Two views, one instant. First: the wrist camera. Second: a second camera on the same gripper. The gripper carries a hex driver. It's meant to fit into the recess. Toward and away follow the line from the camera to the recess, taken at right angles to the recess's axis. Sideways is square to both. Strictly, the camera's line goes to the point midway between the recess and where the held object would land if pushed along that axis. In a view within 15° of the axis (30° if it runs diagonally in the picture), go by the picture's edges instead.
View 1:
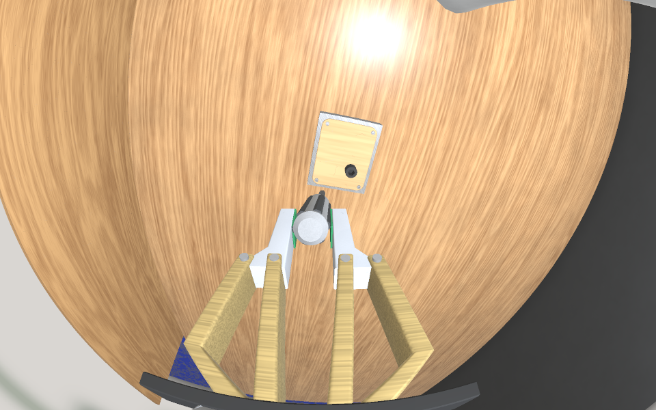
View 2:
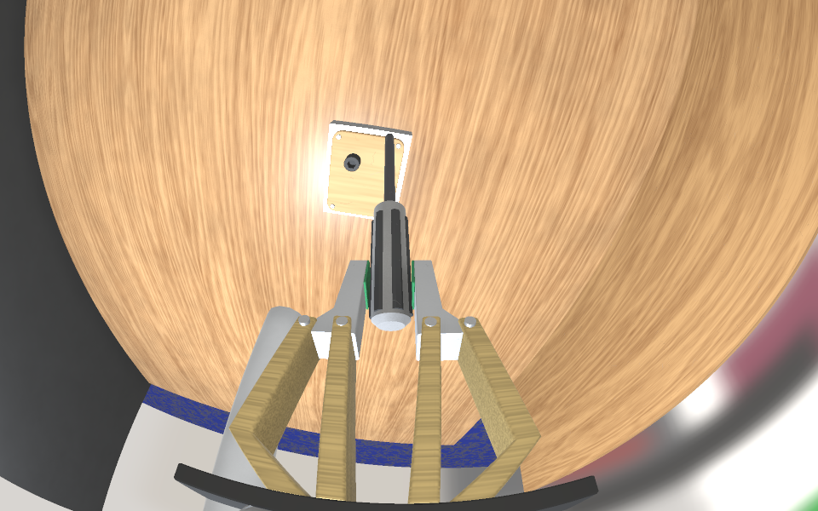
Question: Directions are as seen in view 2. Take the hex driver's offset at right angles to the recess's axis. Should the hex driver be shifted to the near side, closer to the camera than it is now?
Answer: No
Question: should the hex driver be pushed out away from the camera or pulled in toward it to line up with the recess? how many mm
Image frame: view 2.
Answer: pushed out away from the camera, 34 mm
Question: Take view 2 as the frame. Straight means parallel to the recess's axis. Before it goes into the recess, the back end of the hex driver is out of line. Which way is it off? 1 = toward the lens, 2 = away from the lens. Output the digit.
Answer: 2
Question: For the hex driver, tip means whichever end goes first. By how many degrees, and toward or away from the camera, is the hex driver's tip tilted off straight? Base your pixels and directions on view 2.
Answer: 17 degrees, toward the camera.
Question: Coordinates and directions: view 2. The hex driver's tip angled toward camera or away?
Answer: toward
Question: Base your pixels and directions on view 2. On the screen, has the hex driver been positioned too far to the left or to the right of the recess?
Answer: It has been positioned too far to the right.
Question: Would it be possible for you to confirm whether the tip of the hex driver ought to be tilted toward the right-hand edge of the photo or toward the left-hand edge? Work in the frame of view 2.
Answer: It ought to be tilted toward the right-hand edge.
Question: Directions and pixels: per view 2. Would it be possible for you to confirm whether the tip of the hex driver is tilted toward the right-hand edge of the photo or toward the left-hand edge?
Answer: It is tilted toward the left-hand edge.
